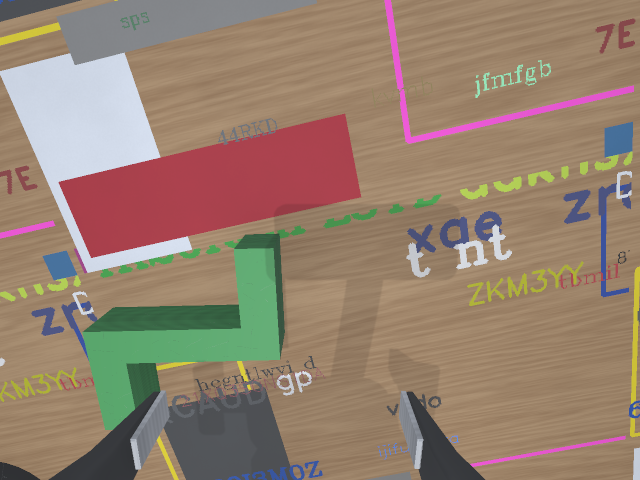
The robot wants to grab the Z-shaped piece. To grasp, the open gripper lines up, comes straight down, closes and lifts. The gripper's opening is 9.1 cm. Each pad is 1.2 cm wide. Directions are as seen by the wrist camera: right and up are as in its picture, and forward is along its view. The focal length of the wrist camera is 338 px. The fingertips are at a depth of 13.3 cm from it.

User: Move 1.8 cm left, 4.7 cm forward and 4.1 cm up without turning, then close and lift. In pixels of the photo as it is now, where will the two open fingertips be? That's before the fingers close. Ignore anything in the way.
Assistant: (172, 284) and (344, 285)

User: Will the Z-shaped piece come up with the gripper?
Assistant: Yes

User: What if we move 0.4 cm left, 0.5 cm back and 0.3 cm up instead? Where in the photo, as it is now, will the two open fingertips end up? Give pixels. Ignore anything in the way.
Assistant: (152, 401) and (391, 401)
